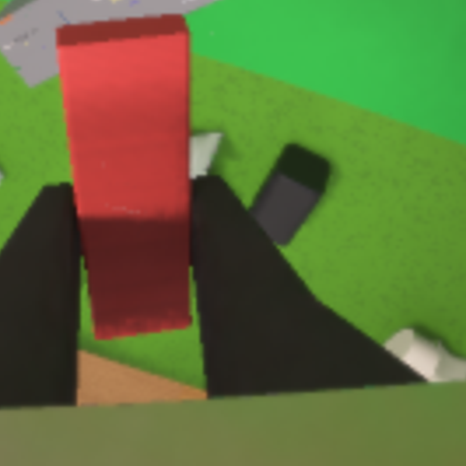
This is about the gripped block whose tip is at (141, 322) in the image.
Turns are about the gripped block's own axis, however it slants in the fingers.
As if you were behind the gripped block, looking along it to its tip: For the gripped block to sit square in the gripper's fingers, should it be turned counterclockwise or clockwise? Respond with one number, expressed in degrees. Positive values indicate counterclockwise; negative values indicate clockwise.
-6
